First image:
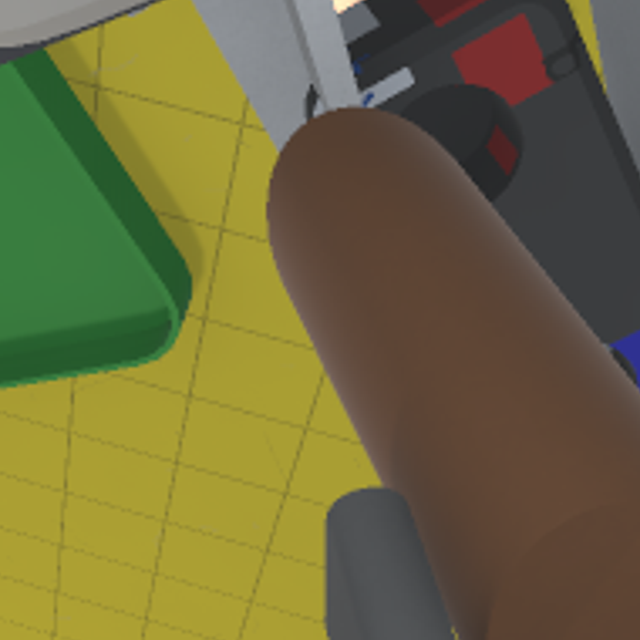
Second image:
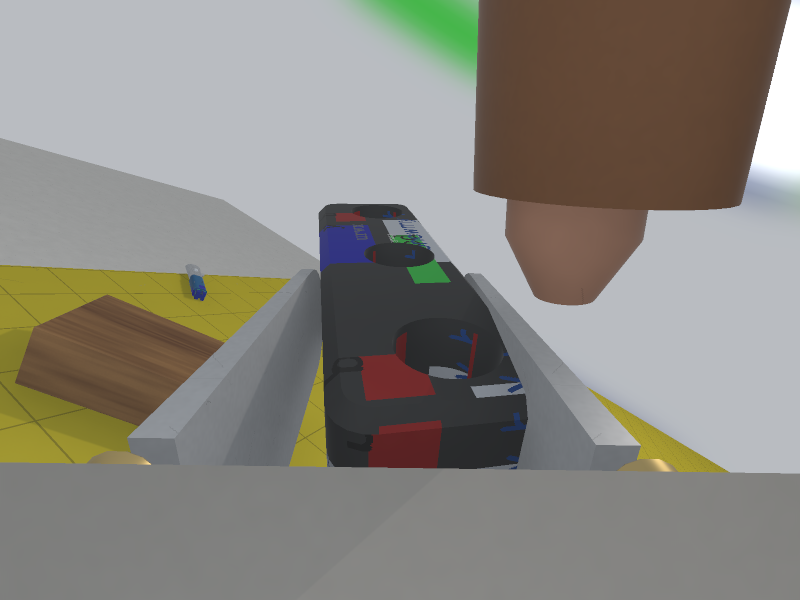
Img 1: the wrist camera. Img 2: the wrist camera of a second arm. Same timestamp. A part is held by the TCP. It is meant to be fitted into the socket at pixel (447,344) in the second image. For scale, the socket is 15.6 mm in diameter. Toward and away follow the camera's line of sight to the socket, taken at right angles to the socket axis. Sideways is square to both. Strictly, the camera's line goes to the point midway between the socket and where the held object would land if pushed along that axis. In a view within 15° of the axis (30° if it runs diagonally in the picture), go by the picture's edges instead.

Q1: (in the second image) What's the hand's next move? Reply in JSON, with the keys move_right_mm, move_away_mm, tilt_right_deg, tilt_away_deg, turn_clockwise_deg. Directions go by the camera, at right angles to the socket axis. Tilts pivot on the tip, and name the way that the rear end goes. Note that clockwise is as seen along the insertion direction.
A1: {"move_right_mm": -13.3, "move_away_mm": 0.5, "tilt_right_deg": 6, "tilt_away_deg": -5, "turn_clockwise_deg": 0}
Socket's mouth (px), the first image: (452, 153)
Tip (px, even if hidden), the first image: (349, 194)
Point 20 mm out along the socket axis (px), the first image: (504, 228)
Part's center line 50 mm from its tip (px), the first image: (549, 510)
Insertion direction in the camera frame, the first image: [-0.05, -0.52, 0.85]
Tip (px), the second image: (563, 295)
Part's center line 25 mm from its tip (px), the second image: (589, 57)
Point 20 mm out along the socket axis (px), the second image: (463, 202)
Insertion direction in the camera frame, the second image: [-0.05, 0.89, 0.45]
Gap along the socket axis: 10.5 mm
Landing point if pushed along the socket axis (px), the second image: (545, 366)
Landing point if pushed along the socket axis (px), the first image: (330, 157)
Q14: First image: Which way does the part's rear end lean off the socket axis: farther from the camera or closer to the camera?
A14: Farther
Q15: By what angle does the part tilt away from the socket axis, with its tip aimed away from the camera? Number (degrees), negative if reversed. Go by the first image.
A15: -8
